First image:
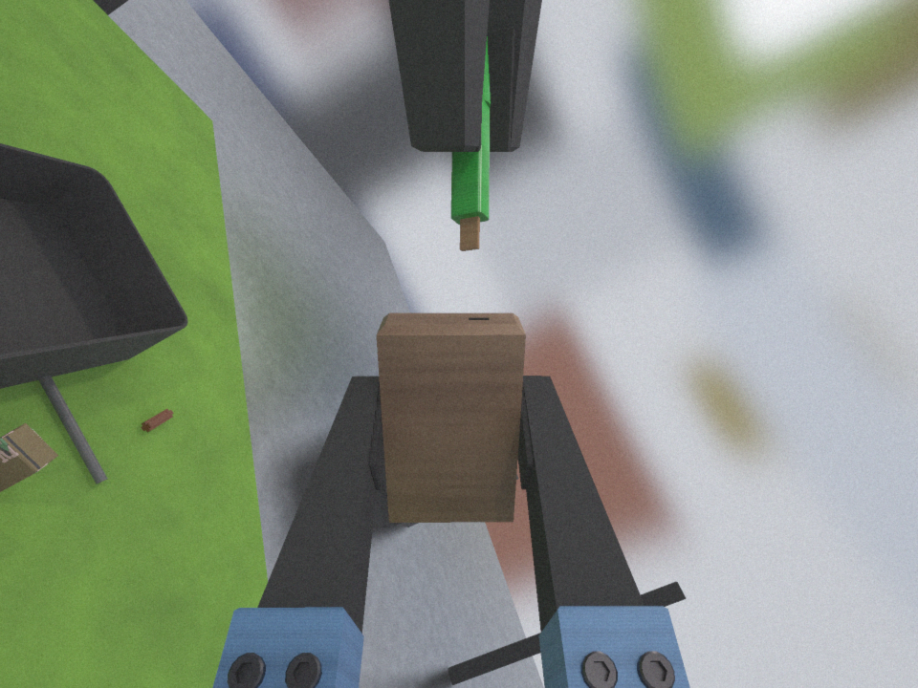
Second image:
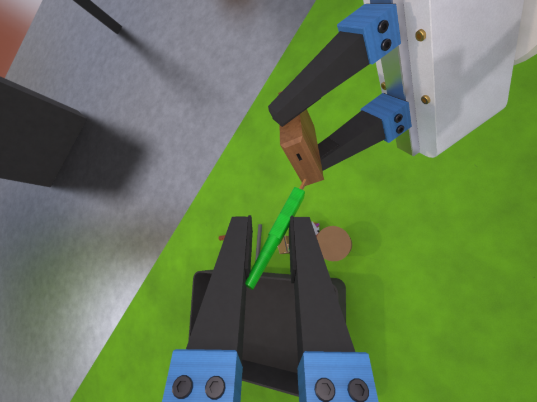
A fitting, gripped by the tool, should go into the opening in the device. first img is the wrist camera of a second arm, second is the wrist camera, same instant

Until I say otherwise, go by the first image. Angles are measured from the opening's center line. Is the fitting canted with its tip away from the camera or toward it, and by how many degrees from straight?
Tip toward the camera, 30°
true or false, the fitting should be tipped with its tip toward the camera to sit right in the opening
false
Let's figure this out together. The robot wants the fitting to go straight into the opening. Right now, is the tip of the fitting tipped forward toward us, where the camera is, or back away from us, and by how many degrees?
Forward toward us, 30 degrees.
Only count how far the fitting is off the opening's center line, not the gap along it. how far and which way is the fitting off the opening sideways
2.1 mm left
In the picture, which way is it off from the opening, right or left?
left
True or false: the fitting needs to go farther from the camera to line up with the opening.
True
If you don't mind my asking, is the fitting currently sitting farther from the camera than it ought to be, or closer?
closer
